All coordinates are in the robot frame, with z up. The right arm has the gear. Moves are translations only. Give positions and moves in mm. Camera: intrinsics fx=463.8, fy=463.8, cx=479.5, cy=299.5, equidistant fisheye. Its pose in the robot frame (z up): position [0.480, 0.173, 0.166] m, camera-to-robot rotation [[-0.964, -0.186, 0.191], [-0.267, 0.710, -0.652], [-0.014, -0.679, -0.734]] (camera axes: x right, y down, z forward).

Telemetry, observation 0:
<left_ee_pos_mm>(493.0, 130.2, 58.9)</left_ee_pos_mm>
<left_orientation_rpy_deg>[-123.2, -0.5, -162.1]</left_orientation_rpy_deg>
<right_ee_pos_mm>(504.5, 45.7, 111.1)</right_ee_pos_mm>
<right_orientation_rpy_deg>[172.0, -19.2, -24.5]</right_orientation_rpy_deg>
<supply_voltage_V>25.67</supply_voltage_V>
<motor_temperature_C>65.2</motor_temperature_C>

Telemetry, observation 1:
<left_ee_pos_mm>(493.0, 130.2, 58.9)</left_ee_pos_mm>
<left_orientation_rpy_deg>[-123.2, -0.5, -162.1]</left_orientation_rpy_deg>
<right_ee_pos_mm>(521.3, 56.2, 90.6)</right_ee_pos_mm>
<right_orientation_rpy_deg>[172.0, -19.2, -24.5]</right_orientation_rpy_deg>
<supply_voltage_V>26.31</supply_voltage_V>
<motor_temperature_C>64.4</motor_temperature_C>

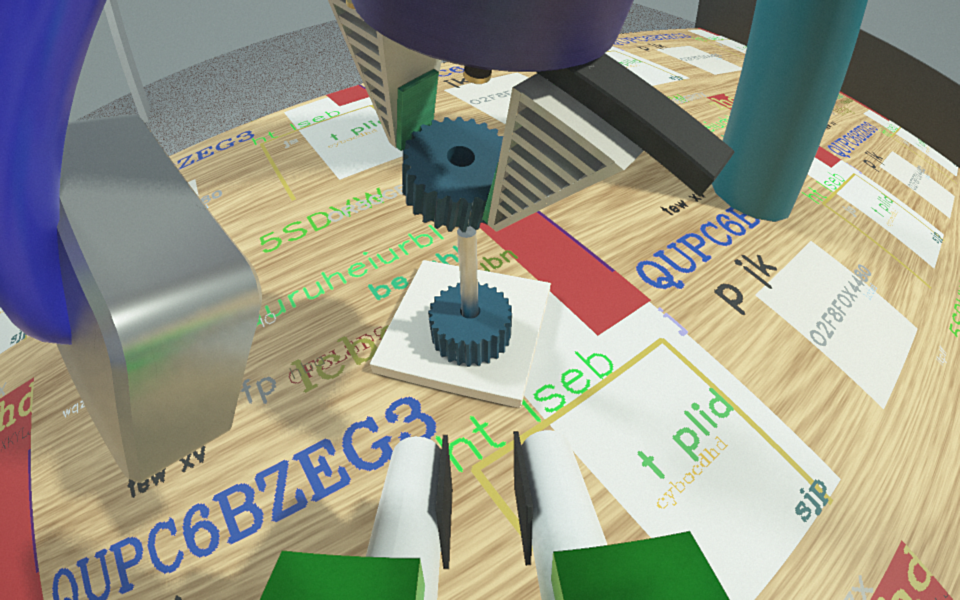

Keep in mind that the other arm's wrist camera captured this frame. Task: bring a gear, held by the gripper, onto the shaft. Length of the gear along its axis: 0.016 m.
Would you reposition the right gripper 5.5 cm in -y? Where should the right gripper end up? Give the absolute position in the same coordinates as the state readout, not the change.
(521.3, 1.2, 90.6)

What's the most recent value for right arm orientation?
[172.0, -19.2, -24.5]
